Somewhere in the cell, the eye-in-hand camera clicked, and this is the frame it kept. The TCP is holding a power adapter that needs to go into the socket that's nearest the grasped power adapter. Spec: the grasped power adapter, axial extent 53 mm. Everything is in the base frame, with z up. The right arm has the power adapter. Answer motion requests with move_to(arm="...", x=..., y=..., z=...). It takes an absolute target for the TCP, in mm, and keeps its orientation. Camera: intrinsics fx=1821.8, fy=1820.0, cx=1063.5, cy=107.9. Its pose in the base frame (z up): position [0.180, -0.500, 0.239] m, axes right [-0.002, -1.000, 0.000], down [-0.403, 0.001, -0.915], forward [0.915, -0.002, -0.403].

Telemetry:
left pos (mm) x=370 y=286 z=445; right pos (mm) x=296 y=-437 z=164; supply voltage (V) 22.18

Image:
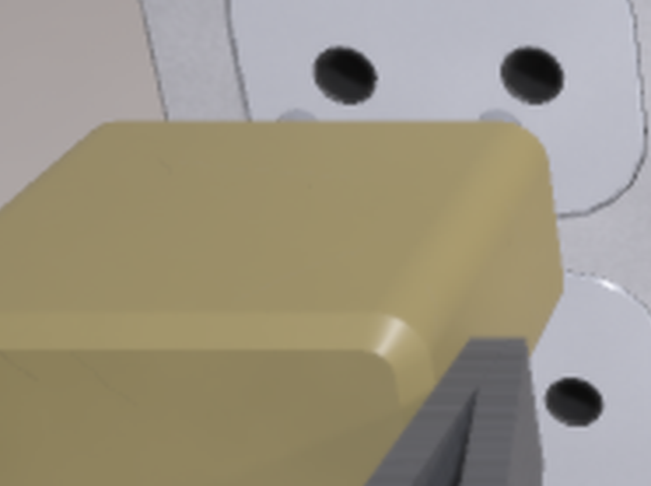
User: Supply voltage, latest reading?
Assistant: 22.18 V
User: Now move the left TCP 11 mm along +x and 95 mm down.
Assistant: move_to(arm="left", x=381, y=286, z=350)
